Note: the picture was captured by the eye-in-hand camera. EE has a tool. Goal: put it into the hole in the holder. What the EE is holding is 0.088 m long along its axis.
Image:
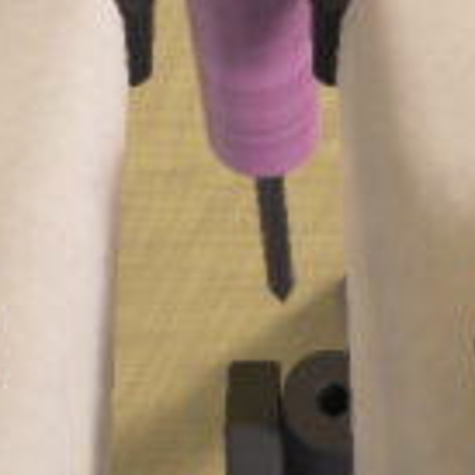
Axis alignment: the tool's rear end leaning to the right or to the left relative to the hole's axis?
Left

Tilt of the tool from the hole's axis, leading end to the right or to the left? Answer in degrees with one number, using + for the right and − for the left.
3

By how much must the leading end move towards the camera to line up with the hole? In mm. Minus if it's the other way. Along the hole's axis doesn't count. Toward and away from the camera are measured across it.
1.0

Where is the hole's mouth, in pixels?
(333, 398)

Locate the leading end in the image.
(282, 301)

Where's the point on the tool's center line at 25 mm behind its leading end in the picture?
(268, 175)

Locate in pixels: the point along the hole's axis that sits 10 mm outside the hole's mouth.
(334, 360)

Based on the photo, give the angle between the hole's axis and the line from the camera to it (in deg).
22°

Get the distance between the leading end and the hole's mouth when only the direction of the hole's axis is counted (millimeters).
21.2 mm

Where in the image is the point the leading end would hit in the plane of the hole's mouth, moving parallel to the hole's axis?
(284, 387)
